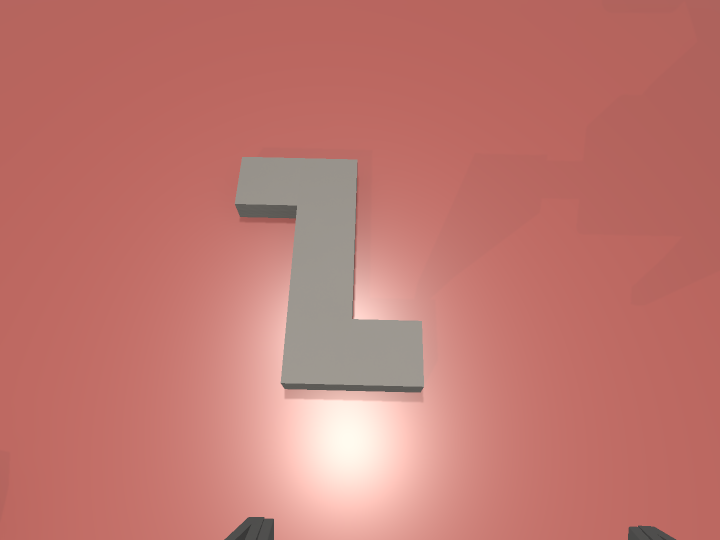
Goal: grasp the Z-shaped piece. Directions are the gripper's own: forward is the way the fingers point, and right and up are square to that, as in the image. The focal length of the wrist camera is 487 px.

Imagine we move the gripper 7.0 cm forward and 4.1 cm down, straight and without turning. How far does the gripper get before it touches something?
About 7.7 cm

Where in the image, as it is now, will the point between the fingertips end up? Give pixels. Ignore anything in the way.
(414, 519)

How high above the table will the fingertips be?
-0.4 cm
